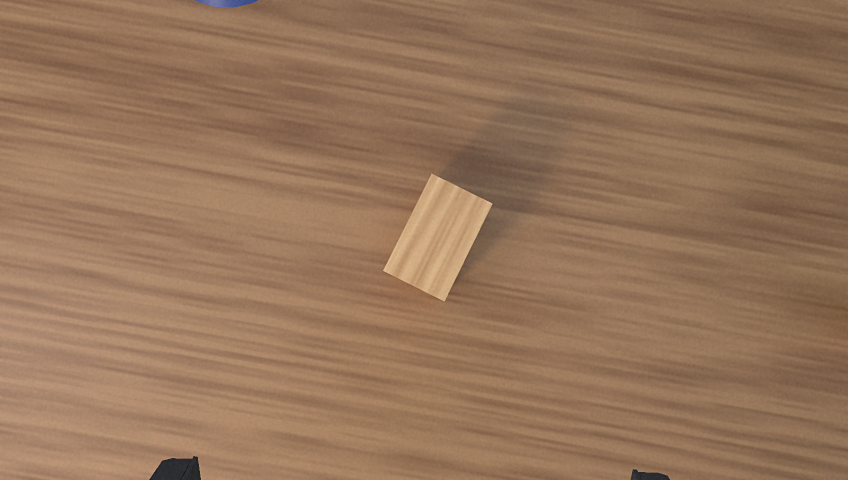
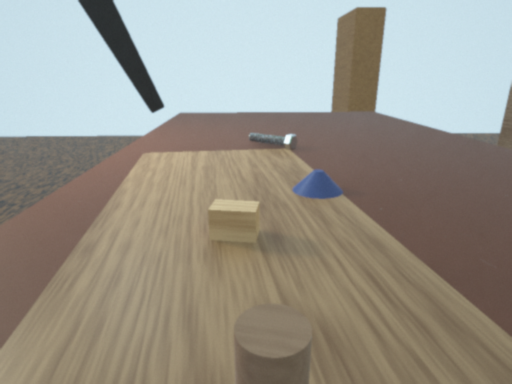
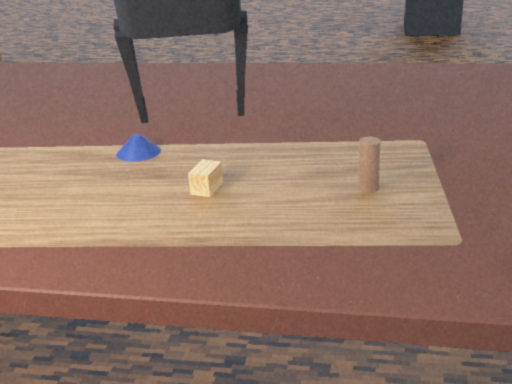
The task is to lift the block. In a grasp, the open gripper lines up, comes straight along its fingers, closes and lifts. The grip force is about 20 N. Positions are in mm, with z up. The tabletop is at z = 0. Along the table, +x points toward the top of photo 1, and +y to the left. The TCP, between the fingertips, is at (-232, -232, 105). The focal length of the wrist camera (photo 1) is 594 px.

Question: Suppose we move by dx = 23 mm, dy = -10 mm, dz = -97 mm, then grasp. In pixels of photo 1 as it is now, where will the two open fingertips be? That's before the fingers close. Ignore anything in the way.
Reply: (327, 316) and (564, 323)

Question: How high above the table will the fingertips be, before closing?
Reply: 8 mm

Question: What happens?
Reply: The fingers miss it, and close on air.

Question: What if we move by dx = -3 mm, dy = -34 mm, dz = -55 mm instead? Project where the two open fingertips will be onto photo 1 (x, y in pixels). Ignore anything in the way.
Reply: (385, 417) and (680, 426)

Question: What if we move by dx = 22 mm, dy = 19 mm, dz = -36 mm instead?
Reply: (180, 340) and (508, 350)

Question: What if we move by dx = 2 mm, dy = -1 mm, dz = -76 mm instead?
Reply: (288, 386) and (551, 394)
